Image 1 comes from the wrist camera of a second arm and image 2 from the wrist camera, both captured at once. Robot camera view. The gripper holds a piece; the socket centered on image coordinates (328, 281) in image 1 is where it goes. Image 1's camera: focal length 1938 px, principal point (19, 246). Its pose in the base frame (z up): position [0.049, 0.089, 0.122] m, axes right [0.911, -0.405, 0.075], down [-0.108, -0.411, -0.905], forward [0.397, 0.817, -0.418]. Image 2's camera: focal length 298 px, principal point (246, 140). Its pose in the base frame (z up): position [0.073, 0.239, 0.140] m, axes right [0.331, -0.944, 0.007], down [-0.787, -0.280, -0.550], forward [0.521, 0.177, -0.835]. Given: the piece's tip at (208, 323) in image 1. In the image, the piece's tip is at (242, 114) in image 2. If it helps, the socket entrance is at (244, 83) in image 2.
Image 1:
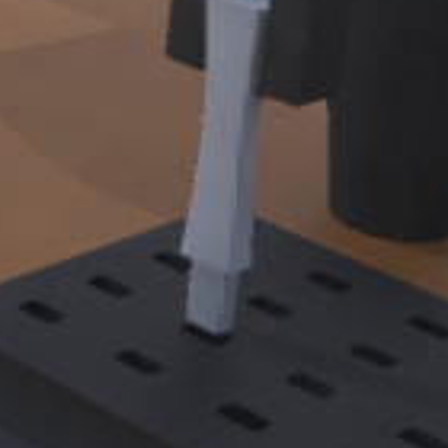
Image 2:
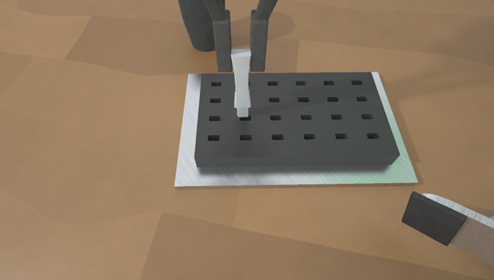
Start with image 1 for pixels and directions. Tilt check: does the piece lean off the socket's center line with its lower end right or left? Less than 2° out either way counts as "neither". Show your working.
Lower end at (208, 323)
30 mm back along its center line: (233, 97)
If it were straight, that would be at (238, 98)
The difference has a component of 4.4 px left
At about 8.51 px/mm, that's 4.4 / 8.51 = 0.5 mm
Its rear end leans asin(0.5 / 30) = 1° that way, so its lower end points right
Answer: neither

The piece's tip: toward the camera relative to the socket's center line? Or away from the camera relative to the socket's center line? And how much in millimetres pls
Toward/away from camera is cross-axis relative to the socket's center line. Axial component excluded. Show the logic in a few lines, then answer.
Image 1: lower end at (208, 323), socket at (328, 281)
Image 2: lower end at (242, 114), socket at (244, 83)
Let g be the gap along the axis, d the offset away from image 1's camera, and s the offset to the right in image 1
s ≈ -14.3 mm
In image 1 it looks -7.5 mm out along the axis: 0.91 g + 0.42 d + 0.01 s = -7.5
In image 2 it looks -1.0 mm across the axis (right is positive): -0.59 d + 0.81 s = -1.0
Solving: g = 0.2 mm, d = -17.9 mm
Answer: 17.9 mm toward
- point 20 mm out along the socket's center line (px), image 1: (351, 141)
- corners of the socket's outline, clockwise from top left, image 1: (302, 276), (318, 270), (355, 286), (339, 293)
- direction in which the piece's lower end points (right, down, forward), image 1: [-0.06, 0.91, 0.42]
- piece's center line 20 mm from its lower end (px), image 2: (242, 89)
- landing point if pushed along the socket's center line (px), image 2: (242, 115)
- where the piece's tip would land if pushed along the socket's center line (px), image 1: (208, 325)
